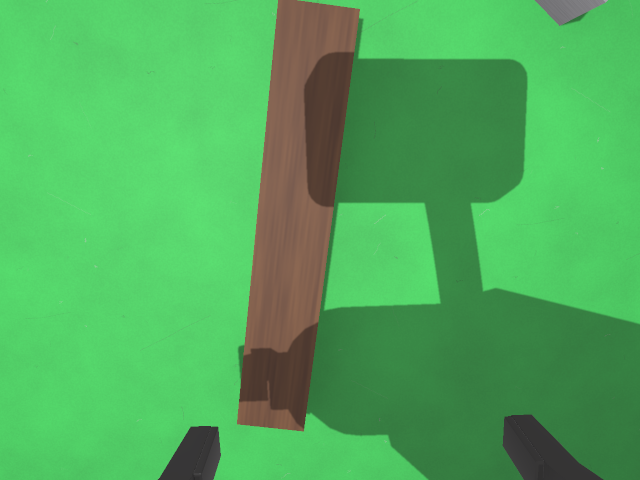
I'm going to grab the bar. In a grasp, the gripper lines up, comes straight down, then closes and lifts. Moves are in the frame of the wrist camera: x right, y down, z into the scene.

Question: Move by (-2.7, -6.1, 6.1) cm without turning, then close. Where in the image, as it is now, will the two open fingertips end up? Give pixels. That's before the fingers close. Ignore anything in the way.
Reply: (191, 232) and (381, 225)

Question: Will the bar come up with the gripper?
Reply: Yes.
